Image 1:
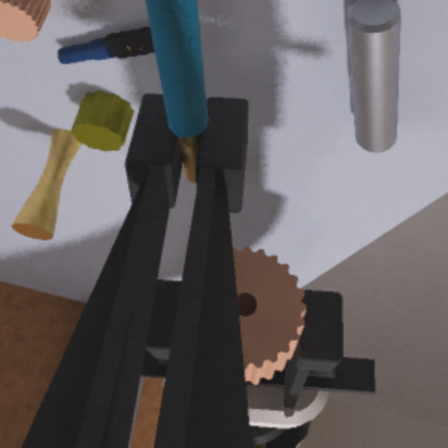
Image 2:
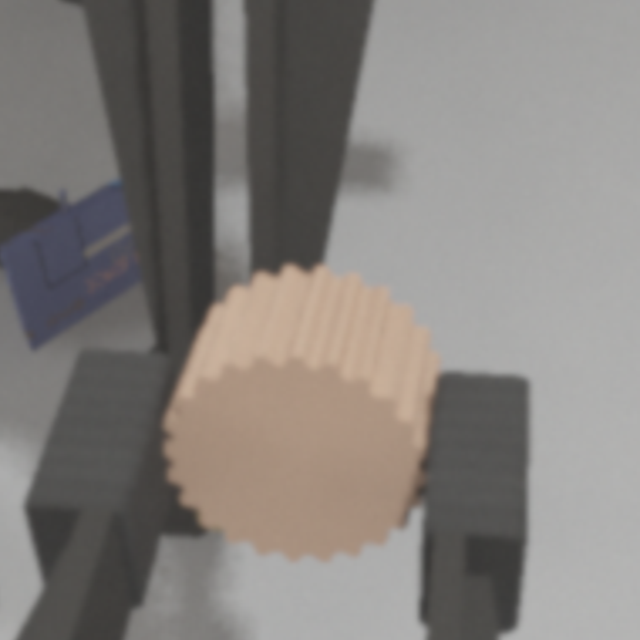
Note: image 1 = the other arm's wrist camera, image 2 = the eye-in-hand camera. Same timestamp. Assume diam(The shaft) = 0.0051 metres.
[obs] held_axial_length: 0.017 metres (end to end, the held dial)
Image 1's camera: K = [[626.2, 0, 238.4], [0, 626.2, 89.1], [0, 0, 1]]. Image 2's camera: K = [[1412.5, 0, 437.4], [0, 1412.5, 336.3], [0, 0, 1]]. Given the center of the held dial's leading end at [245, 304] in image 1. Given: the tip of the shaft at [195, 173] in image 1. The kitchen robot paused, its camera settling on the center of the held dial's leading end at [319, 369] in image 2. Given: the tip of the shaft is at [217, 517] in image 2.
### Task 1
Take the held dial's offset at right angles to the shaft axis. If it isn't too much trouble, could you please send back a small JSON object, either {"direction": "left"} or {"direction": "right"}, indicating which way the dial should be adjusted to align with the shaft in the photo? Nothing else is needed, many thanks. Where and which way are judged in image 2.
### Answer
{"direction": "left"}
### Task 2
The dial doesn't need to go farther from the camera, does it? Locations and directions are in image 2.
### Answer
Yes, it does.
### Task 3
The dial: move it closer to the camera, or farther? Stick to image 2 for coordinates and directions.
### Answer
Farther
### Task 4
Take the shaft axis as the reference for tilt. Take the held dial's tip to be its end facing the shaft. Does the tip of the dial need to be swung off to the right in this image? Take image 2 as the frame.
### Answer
No.
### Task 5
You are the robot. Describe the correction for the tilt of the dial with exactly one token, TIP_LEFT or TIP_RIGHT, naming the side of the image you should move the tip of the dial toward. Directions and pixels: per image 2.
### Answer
TIP_LEFT
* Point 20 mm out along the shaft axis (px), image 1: [200, 208]
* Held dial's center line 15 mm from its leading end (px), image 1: [243, 323]
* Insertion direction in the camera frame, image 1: [-0.01, -0.58, -0.81]
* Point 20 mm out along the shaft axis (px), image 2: [186, 633]
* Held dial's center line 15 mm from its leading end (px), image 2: [297, 454]
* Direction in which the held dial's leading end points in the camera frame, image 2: [0.09, -0.57, 0.82]
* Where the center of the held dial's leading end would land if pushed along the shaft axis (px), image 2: [326, 339]
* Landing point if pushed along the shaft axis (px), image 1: [245, 296]
